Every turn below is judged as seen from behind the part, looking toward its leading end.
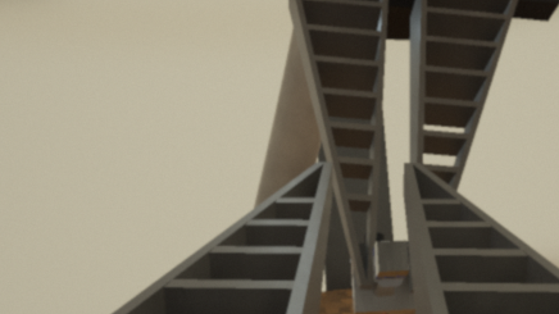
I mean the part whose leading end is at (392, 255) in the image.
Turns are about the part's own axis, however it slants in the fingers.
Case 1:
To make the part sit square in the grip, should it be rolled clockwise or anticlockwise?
anticlockwise
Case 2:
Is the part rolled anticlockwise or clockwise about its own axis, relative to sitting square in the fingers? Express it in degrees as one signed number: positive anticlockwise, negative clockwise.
-7
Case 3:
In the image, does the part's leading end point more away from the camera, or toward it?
toward
